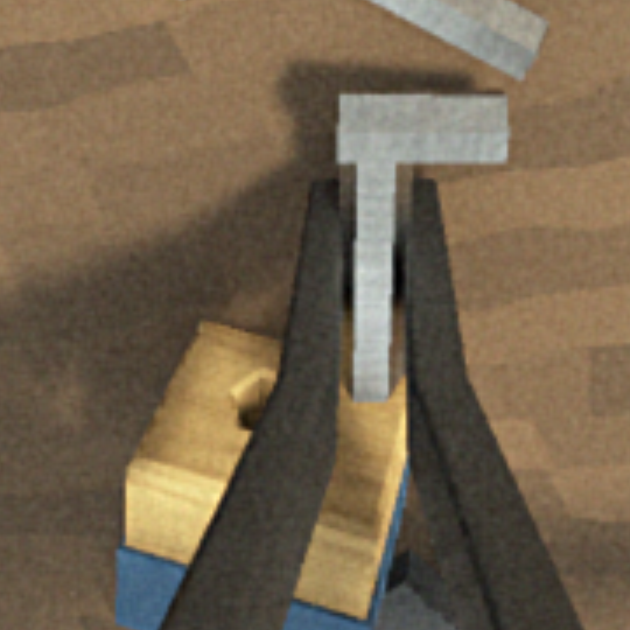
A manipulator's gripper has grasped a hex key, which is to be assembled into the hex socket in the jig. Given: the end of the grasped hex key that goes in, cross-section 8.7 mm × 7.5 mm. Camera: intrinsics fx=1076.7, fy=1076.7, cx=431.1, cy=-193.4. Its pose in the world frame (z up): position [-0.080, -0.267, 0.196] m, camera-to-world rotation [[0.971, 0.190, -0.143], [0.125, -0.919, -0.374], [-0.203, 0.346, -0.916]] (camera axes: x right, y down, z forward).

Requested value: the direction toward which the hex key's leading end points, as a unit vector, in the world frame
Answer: [0.08, -1.00, -0.05]
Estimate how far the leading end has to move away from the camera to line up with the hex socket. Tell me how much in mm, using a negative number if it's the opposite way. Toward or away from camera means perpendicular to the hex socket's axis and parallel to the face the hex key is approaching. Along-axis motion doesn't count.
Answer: 2
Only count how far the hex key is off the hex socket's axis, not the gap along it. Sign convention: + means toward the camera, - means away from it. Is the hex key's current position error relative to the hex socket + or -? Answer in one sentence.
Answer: The error is +.
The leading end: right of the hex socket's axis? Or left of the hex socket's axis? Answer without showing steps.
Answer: Right
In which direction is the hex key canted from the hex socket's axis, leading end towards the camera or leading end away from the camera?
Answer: Away
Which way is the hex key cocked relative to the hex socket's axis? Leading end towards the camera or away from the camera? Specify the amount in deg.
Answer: 2° away
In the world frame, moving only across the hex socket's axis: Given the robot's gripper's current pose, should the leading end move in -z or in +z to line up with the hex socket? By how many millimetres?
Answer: 1 mm +z
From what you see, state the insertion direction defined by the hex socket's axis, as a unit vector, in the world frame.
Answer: [0.00, -1.00, 0.00]
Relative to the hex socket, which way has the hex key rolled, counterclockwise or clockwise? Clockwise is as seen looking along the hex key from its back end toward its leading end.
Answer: Counterclockwise
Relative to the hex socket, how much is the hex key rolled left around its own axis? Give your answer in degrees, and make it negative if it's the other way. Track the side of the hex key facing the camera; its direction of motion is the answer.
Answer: -14
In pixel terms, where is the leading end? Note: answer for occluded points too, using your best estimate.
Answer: (370,378)
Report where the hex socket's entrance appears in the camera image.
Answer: (267,401)
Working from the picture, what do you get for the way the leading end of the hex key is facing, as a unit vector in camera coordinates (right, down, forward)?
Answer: [-0.04, 0.91, 0.41]
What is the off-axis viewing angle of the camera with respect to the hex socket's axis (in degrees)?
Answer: 39
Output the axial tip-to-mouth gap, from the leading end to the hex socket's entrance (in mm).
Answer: 8
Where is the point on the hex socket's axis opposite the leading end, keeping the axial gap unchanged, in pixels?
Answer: (271,356)
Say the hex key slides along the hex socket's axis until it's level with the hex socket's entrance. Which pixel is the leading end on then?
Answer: (364,423)
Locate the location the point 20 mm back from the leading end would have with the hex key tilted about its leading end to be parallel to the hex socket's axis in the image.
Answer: (387,263)
